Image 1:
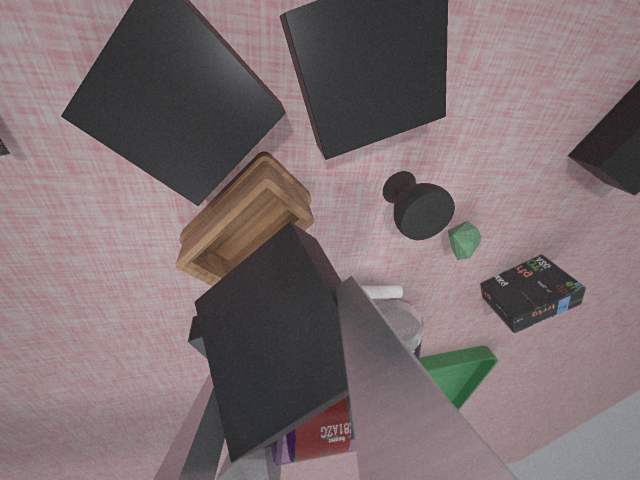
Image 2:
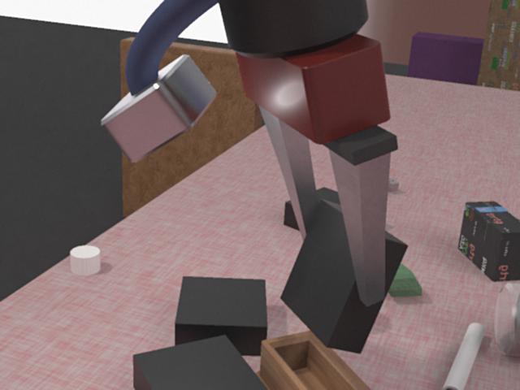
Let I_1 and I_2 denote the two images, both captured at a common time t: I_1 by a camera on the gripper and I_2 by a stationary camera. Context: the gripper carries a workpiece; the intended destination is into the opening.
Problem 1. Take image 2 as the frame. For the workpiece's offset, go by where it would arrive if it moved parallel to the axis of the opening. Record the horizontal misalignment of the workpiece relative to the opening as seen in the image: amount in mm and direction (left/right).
1.2 mm left

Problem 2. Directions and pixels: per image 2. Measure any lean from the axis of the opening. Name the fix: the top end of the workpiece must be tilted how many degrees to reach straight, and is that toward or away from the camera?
13 degrees toward the camera

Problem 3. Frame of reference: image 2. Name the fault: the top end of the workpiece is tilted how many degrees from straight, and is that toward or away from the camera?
13 degrees away from the camera

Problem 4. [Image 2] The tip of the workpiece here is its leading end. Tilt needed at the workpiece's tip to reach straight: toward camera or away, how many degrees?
Away, 13°

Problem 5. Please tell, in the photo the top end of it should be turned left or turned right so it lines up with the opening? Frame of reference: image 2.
left

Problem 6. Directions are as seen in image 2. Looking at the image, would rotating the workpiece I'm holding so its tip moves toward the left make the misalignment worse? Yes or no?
Yes

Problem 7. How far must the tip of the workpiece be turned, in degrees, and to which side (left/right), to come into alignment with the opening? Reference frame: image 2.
17 degrees, right

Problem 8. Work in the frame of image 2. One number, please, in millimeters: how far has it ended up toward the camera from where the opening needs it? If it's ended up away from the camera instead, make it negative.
-5.2 mm

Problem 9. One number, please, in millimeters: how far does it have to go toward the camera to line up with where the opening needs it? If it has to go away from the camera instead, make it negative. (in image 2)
+5.2 mm

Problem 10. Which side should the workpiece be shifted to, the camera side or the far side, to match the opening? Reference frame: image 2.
The camera side, 5.2 mm.
